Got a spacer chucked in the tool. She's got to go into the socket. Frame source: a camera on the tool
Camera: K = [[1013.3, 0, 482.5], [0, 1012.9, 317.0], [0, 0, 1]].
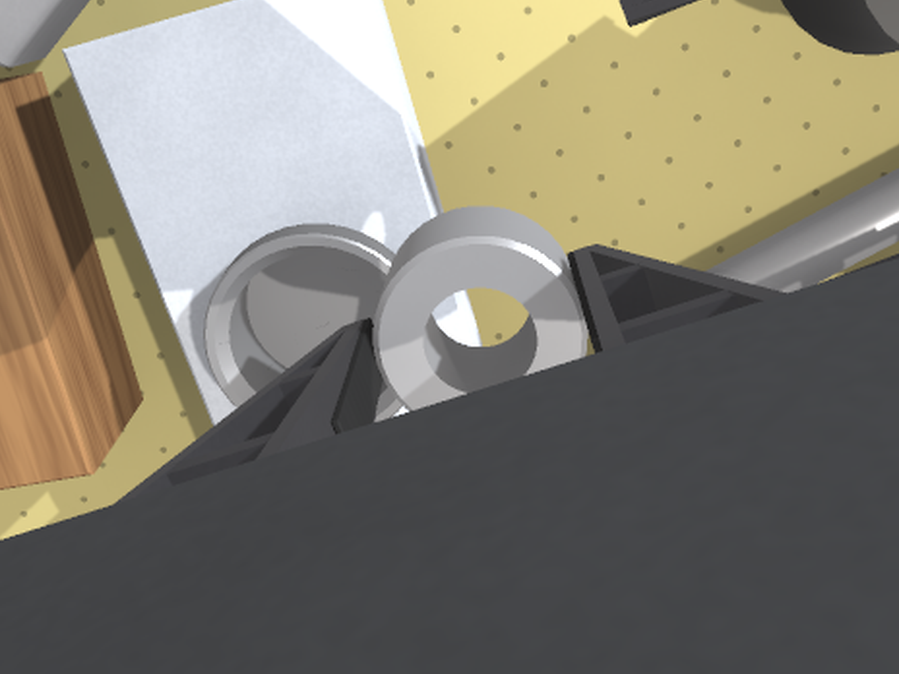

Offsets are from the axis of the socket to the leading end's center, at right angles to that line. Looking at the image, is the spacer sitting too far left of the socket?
No
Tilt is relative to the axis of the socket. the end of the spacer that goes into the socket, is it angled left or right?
right
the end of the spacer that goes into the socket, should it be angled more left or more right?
left
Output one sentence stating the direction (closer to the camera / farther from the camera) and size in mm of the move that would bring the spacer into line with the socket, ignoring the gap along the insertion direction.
Move it 16.2 mm farther from the camera.
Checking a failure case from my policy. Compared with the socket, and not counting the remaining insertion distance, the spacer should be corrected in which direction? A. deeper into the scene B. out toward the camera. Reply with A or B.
A
